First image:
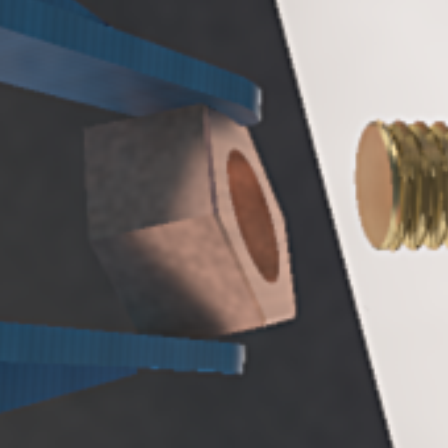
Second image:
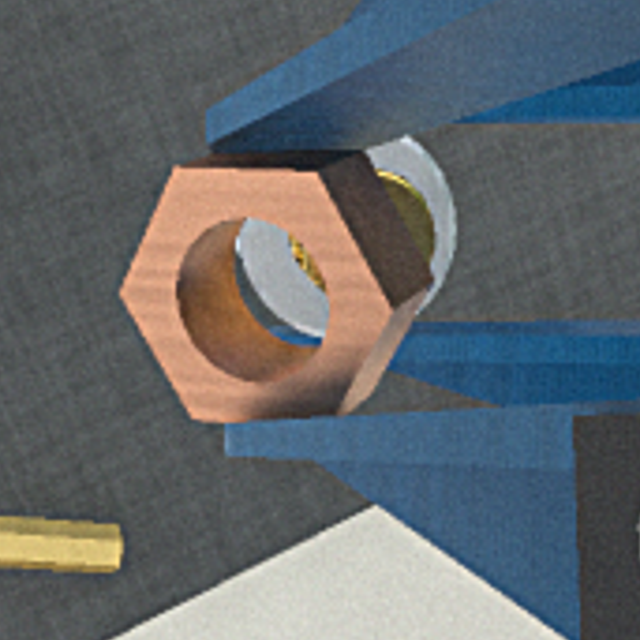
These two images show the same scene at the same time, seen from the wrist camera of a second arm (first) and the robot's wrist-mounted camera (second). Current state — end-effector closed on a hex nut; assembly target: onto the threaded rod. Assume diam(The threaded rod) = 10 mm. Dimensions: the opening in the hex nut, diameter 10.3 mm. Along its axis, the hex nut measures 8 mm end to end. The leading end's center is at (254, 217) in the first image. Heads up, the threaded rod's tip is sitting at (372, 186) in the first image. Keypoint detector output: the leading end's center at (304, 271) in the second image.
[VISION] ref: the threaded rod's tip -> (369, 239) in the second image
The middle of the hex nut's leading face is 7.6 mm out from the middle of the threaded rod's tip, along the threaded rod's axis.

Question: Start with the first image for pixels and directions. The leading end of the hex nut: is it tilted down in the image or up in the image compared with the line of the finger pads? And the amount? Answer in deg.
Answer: up, 17°
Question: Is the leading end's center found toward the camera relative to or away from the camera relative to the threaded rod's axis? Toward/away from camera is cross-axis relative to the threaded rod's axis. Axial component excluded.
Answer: away
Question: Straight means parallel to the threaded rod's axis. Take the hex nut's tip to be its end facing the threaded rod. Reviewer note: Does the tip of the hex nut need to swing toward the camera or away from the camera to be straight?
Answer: The tip needs to swing 25° away from the camera.
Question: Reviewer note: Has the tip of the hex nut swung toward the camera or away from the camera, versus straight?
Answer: The tip has swung 25° toward the camera.
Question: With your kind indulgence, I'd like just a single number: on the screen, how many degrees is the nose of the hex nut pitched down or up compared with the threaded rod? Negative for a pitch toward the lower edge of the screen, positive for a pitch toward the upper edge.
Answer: +12°
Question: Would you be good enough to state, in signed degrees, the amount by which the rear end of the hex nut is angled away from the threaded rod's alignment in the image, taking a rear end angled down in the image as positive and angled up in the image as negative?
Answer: +12°
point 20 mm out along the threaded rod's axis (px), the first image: (69, 188)
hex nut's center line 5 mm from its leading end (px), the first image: (188, 231)
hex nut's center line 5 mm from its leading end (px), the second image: (273, 288)
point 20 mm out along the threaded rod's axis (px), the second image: (403, 253)
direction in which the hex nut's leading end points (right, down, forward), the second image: [0.38, -0.39, 0.84]
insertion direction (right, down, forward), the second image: [-0.07, -0.25, 0.97]
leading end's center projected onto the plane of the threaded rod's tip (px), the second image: (297, 264)
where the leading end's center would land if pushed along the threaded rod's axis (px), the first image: (355, 215)
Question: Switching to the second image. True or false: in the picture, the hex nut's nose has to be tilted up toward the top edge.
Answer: False
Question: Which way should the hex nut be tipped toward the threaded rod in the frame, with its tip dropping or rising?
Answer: dropping
